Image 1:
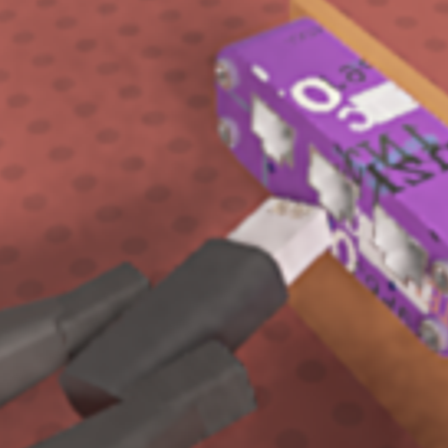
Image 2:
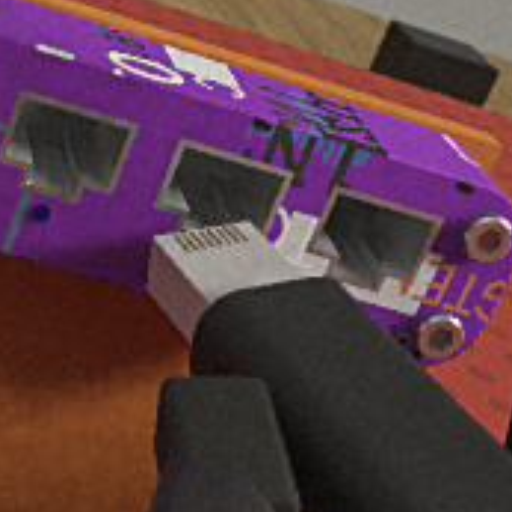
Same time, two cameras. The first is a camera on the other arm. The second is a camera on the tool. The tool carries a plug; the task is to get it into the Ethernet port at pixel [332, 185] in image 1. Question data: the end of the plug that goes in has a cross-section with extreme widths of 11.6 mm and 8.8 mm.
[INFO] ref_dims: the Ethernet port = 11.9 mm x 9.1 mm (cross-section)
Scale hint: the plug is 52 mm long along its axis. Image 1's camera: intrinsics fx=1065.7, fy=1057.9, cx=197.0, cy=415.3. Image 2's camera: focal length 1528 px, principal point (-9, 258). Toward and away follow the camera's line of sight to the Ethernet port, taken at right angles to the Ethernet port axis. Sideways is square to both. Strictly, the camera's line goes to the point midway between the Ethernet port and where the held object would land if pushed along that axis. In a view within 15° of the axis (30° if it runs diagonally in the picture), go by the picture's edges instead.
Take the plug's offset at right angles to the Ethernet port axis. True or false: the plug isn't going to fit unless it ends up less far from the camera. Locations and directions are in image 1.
True
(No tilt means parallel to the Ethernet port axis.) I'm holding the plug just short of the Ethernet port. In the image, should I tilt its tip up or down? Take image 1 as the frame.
Down
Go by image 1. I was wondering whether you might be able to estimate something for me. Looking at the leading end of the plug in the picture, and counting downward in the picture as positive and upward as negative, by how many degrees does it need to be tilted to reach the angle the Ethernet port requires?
+15°
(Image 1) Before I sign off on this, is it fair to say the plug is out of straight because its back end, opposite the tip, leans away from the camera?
No
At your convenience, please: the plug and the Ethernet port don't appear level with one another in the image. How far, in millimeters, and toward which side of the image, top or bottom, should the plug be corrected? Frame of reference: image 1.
Toward the top, 3.1 mm
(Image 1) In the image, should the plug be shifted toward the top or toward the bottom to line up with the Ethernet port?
Toward the top
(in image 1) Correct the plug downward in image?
No
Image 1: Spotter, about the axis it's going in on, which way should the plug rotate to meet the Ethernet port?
Clockwise
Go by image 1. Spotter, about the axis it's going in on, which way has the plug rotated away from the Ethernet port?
Counterclockwise
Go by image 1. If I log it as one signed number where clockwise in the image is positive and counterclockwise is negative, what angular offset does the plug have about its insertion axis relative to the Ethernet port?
-17°
